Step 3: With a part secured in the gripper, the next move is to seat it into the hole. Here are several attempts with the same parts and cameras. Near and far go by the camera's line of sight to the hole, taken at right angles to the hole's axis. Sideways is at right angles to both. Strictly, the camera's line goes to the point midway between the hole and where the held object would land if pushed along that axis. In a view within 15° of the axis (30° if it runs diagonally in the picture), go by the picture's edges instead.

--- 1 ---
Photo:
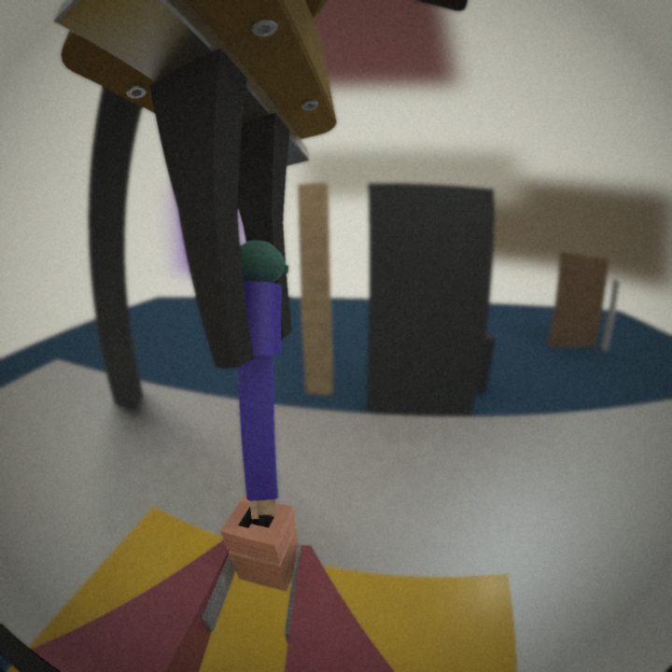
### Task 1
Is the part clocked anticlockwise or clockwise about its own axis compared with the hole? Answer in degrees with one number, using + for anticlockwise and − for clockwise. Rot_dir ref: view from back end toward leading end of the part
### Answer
28.8

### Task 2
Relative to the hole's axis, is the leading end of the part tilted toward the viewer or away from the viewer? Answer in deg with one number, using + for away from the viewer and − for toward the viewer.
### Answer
-8.7

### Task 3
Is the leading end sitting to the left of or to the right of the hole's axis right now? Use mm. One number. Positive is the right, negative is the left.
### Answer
1.8

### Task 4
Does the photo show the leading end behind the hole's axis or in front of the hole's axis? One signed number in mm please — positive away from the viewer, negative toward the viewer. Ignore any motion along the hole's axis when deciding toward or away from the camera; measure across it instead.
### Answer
1.7

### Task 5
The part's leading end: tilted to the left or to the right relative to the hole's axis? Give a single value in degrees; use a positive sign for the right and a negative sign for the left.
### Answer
-5.0
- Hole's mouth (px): (257, 519)

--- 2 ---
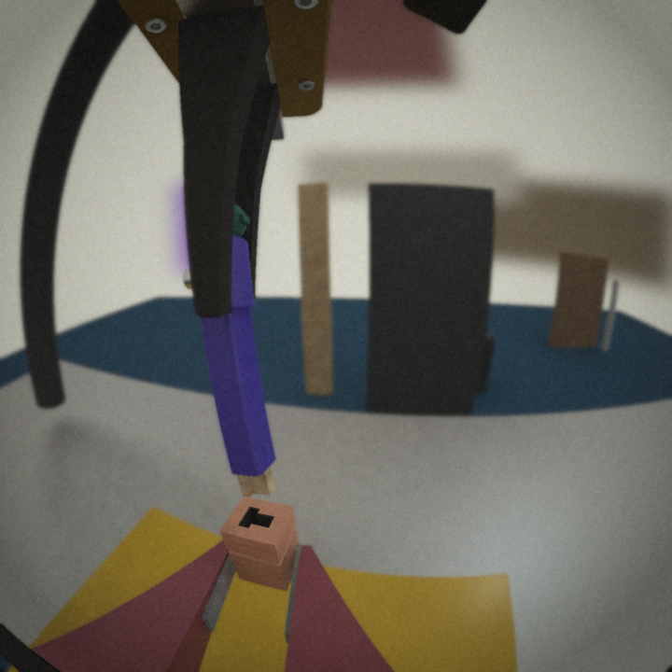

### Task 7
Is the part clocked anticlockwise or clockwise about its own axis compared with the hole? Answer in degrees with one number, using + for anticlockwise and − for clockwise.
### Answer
-1.8

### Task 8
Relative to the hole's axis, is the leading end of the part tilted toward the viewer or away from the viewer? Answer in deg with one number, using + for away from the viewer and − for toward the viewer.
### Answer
-11.5

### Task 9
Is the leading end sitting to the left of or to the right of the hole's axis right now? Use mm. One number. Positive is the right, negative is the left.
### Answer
2.2

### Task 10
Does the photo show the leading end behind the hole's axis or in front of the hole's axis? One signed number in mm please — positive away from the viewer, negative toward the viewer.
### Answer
-1.2

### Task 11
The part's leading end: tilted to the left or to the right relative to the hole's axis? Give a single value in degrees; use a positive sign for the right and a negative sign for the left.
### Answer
3.3
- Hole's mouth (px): (257, 519)

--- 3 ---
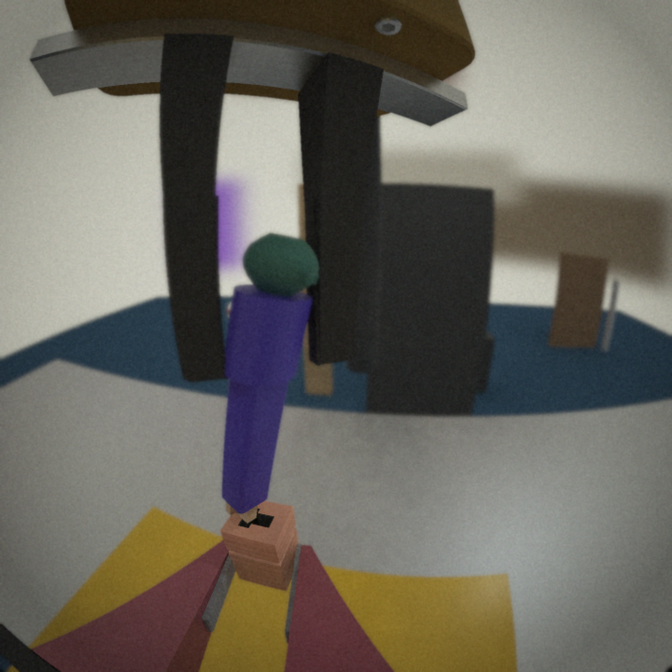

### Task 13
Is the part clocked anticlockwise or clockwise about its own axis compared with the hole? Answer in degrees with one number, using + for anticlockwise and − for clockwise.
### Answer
-23.4

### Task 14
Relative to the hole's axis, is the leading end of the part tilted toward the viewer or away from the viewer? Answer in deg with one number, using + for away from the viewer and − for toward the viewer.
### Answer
8.8

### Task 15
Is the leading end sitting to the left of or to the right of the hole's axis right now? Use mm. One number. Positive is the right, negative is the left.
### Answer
-3.2

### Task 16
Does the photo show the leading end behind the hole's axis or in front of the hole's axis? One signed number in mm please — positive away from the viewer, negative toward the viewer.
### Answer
1.9

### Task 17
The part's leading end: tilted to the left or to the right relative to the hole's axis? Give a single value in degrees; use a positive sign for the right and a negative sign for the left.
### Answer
-11.9
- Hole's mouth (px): (257, 519)

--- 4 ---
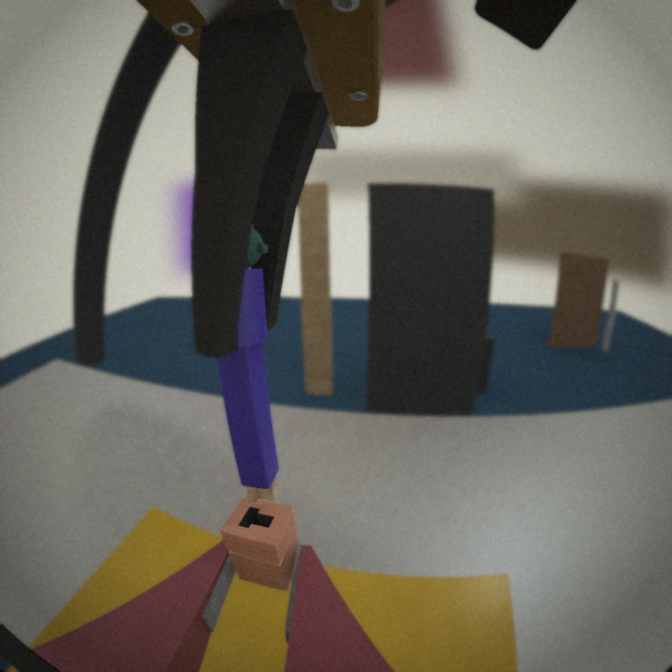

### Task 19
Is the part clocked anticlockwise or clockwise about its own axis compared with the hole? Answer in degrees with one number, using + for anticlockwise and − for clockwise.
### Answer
3.2

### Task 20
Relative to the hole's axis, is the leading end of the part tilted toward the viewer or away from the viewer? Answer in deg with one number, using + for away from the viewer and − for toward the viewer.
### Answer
-1.2

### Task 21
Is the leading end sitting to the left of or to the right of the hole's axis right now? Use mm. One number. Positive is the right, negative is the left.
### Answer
3.0

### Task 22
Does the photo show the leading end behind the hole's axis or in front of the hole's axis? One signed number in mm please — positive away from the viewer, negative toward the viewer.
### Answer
4.9

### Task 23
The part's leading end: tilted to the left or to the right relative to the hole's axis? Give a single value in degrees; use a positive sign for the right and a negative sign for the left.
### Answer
1.2
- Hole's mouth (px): (257, 519)

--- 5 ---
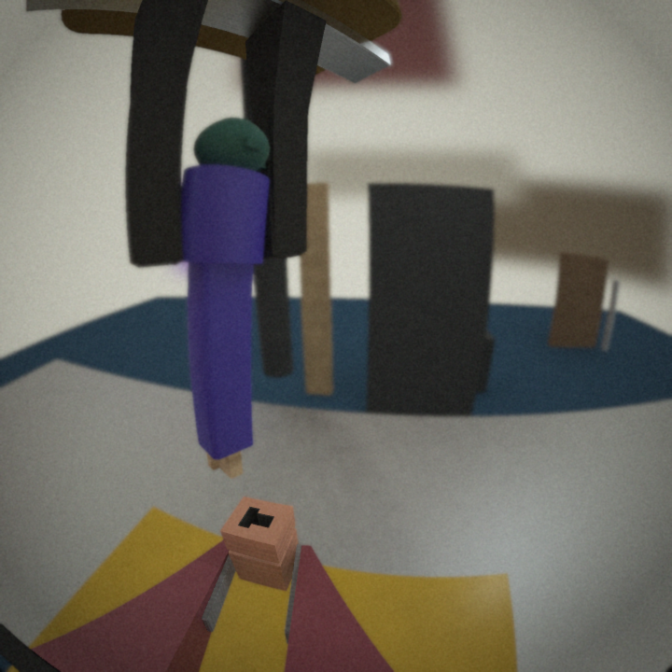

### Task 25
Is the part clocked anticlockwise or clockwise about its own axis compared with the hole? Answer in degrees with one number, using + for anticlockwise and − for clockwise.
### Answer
-28.8

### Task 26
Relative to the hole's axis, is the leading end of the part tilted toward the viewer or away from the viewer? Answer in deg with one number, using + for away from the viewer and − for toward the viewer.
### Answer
4.4

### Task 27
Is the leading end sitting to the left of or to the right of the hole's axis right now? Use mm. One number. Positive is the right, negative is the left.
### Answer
-3.8

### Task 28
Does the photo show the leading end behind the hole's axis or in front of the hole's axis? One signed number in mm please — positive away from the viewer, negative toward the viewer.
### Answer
-2.8

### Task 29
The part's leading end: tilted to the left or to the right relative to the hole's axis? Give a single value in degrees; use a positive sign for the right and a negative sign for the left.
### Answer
-4.3
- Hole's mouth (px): (257, 519)

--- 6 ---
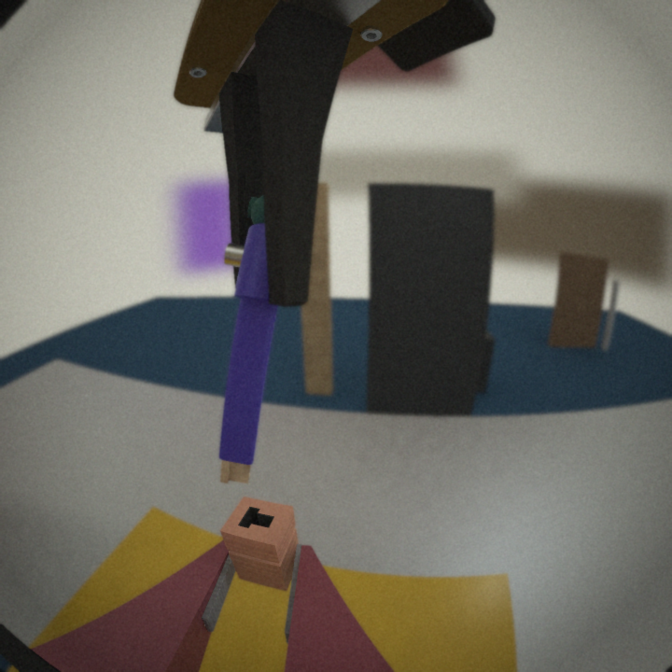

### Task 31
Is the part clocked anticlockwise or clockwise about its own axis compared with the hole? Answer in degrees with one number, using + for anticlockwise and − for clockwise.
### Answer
19.8

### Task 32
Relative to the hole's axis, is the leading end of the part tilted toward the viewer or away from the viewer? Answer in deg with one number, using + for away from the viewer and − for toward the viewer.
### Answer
-6.3

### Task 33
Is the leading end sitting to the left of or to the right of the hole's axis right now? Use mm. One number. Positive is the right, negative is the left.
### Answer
-2.9

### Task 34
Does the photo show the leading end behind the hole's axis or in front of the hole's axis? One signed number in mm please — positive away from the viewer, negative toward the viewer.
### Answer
2.0

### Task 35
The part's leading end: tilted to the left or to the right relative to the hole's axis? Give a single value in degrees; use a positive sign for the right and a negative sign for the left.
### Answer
-14.9
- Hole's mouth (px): (257, 519)

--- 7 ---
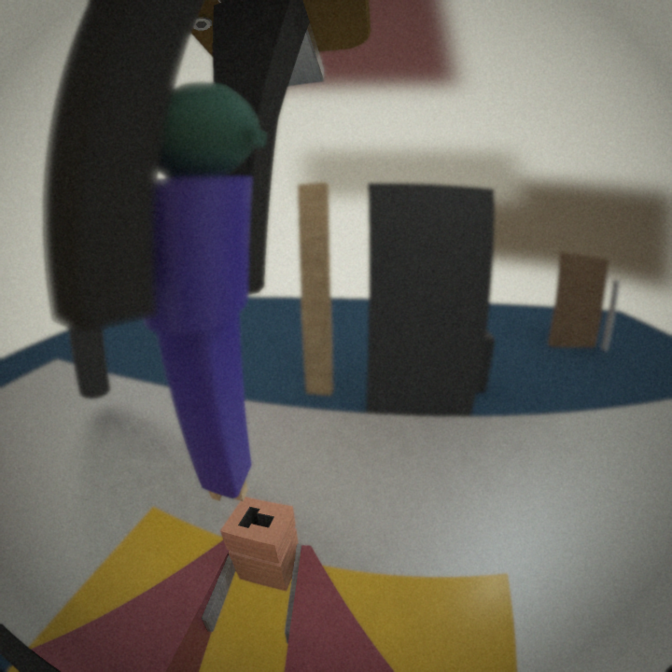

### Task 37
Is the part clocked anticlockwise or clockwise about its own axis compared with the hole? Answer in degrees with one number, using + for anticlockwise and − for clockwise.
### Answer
2.8

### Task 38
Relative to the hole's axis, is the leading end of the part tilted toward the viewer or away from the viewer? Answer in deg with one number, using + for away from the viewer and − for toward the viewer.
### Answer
19.1

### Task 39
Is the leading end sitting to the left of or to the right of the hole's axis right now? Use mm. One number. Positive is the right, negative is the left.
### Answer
-4.3

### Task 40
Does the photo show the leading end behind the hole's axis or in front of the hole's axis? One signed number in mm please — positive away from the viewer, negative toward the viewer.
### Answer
-6.4

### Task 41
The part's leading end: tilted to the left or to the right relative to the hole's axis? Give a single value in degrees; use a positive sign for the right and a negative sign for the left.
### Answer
-0.3
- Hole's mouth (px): (257, 519)

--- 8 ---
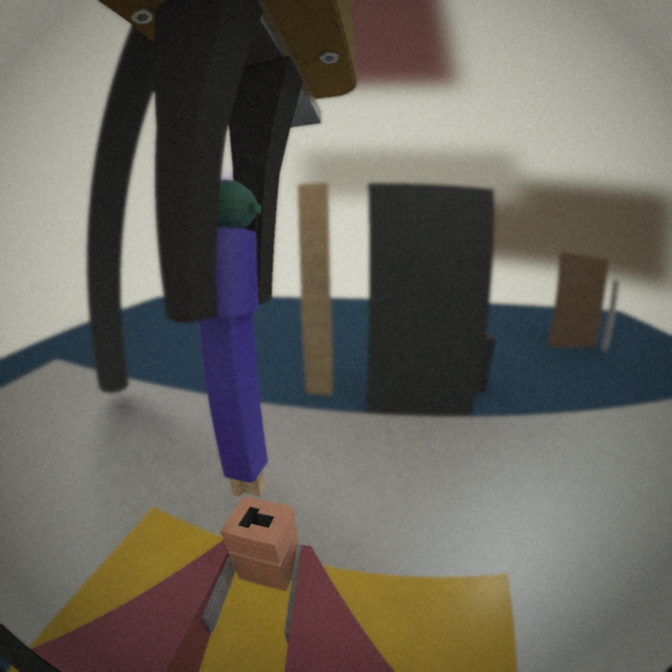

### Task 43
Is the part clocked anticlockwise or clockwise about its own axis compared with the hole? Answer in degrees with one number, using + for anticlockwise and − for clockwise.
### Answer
0.0

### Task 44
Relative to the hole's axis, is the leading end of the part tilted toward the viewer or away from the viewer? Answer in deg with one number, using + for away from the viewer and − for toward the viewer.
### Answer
0.0

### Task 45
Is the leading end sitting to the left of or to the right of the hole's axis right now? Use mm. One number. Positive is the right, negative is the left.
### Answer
0.0

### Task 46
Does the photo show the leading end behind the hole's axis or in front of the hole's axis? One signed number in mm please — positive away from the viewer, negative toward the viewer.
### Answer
0.0

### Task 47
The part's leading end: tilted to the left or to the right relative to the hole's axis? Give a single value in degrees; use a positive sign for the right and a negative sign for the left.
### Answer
0.0
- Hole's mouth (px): (257, 519)
